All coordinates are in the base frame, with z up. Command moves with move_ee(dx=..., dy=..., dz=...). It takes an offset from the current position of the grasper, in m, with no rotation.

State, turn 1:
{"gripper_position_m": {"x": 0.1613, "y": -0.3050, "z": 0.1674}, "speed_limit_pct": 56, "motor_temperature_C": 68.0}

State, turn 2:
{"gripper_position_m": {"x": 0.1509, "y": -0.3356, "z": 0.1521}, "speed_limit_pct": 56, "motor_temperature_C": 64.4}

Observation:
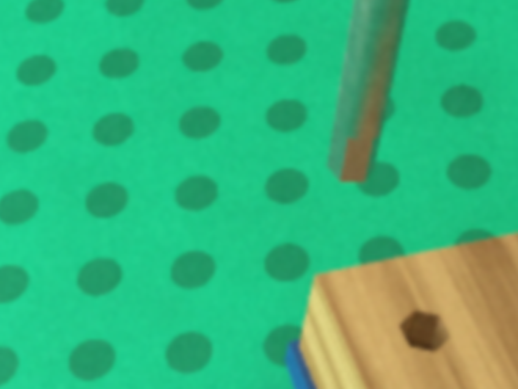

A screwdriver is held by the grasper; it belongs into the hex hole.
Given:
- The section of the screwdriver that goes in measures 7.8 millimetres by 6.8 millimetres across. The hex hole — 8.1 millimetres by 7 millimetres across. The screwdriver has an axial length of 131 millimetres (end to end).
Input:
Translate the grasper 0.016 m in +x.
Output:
move_ee(dx=0.0160, dy=0.0000, dz=0.0000)
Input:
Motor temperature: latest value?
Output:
64.4 C
